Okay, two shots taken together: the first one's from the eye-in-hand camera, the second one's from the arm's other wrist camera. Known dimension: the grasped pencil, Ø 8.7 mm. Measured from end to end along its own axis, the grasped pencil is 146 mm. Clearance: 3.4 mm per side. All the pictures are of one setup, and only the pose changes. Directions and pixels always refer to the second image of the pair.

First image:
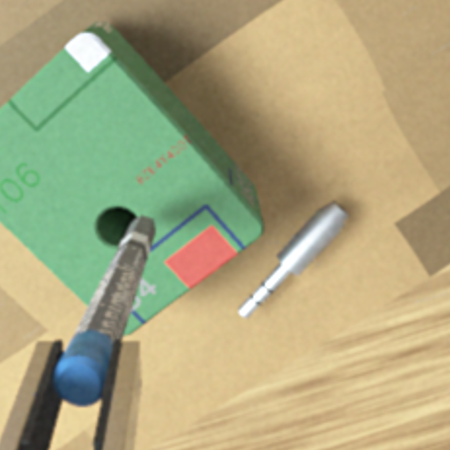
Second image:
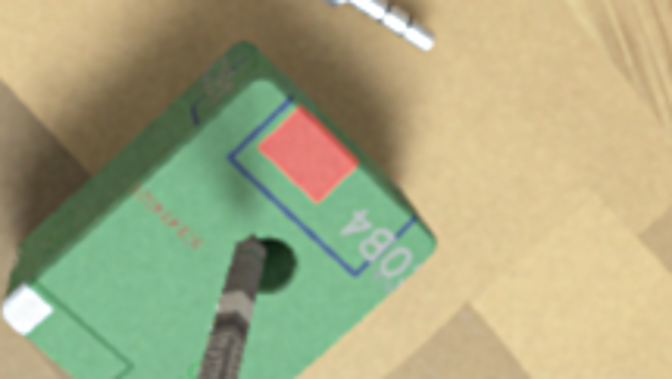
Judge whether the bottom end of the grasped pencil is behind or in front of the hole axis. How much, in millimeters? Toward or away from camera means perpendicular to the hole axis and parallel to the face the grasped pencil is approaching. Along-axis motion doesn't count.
In front, 11 mm
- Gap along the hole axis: 3 mm

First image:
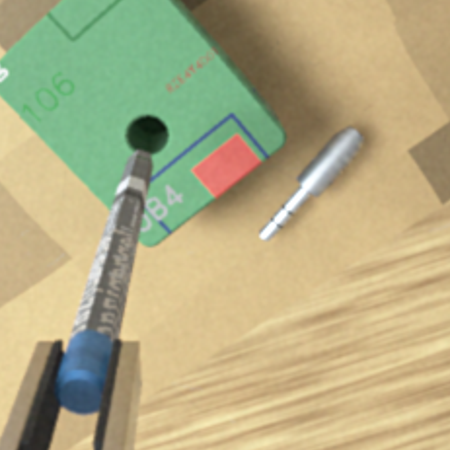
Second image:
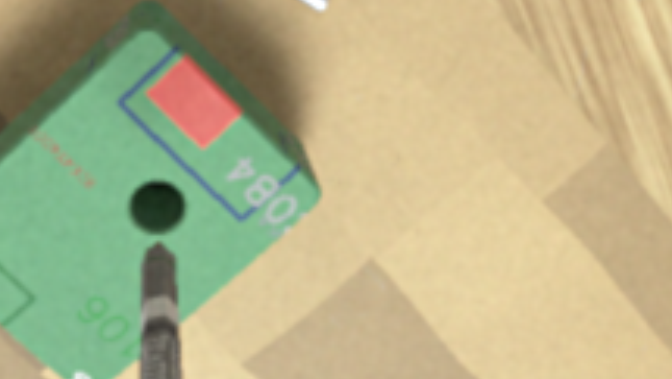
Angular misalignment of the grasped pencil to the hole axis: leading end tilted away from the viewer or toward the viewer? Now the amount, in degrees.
0 deg
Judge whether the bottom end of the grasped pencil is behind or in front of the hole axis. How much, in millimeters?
0 mm
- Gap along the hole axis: 26 mm

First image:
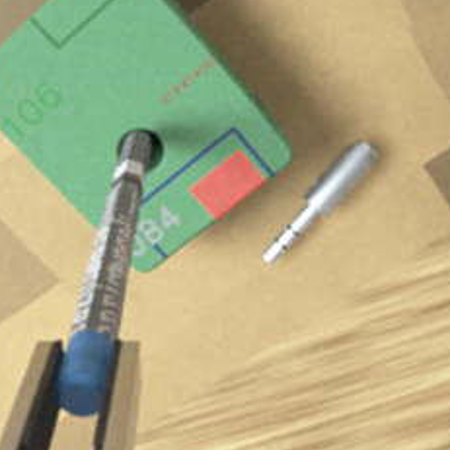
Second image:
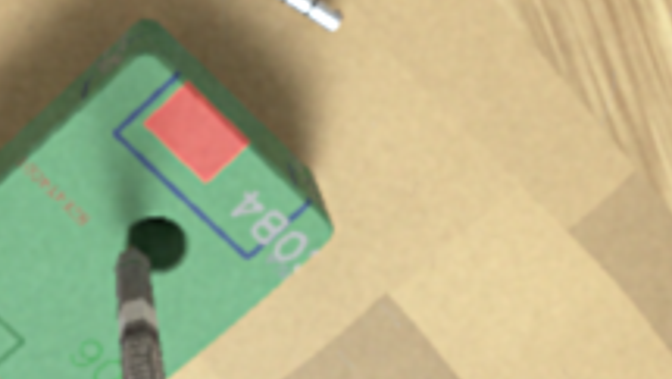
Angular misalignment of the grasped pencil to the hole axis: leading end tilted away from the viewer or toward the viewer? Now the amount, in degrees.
Away, 1 deg
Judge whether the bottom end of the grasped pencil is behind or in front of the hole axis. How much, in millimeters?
Behind, 1 mm
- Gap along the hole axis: 0 mm

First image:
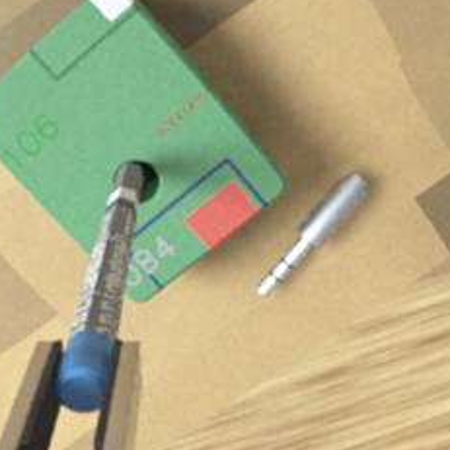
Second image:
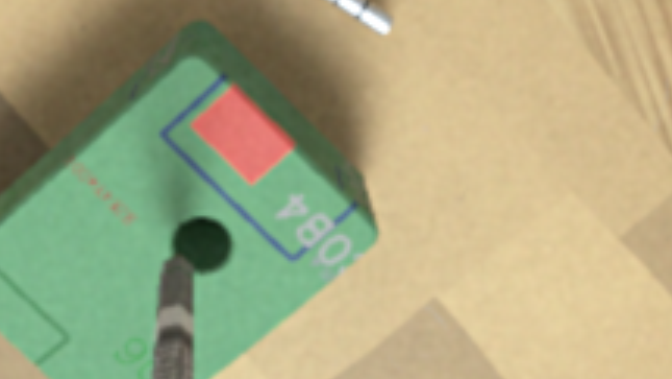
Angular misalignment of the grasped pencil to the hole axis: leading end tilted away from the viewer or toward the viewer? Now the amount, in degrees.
Away, 2 deg
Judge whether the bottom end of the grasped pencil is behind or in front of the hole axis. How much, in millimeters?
Behind, 2 mm
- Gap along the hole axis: 2 mm

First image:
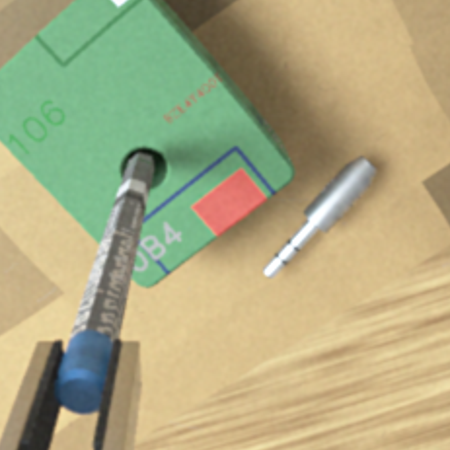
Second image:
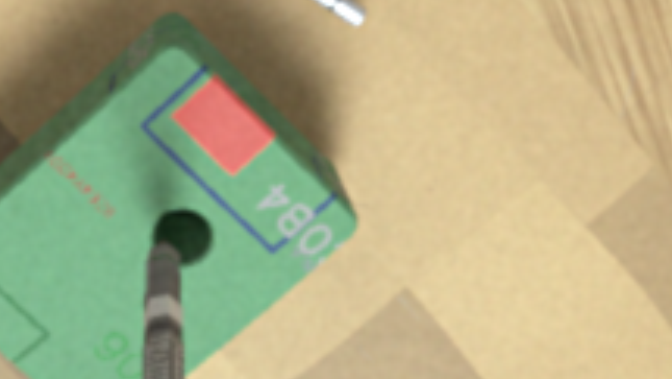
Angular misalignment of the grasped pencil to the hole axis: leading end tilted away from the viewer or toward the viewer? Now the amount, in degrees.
0 deg
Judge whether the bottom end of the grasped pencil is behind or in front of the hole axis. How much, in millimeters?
0 mm
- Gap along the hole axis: 1 mm
